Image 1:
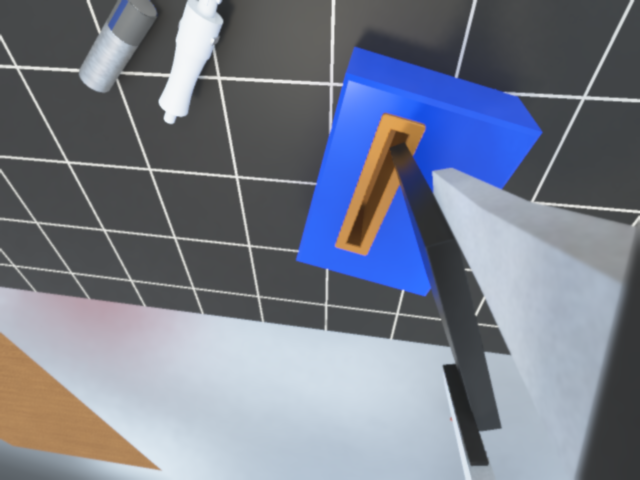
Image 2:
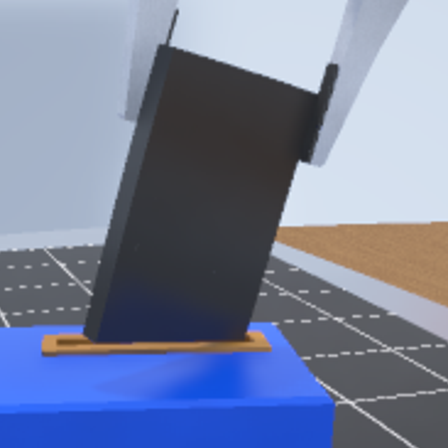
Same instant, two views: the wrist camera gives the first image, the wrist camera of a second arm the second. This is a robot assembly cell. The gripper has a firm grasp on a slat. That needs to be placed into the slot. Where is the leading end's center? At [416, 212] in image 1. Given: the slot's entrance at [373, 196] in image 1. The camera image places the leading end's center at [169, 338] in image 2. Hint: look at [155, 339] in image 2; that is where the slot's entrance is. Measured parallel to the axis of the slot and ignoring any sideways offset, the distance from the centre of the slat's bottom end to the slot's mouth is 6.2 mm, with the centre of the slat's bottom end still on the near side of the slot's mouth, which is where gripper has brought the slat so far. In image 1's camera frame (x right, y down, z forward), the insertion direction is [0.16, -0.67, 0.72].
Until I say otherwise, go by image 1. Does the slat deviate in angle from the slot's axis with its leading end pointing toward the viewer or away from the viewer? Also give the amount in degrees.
Away, 13°
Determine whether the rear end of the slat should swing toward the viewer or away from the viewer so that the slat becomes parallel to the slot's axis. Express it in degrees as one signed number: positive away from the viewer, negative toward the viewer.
13
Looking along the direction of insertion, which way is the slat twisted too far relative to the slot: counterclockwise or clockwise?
counterclockwise
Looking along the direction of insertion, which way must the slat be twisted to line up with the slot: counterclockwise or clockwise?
clockwise
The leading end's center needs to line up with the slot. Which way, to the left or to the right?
Left
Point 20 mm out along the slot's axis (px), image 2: [156, 278]
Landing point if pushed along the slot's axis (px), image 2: [168, 357]
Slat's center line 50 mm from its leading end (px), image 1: [440, 276]
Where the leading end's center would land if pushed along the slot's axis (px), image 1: [415, 204]
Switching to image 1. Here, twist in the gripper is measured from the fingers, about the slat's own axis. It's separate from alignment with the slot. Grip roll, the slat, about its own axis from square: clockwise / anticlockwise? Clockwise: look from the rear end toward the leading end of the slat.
Anticlockwise
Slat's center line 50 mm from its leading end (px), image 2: [214, 175]
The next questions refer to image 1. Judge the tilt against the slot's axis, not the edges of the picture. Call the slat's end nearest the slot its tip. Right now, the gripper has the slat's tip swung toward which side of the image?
Left
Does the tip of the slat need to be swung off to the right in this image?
Yes.
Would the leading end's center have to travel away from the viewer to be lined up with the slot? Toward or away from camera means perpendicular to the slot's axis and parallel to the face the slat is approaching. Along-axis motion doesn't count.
No
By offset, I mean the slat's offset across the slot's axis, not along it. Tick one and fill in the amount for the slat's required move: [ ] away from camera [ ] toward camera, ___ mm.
Toward camera, 4.6 mm
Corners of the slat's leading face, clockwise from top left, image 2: [81, 335], [230, 333], [244, 340], [95, 344]
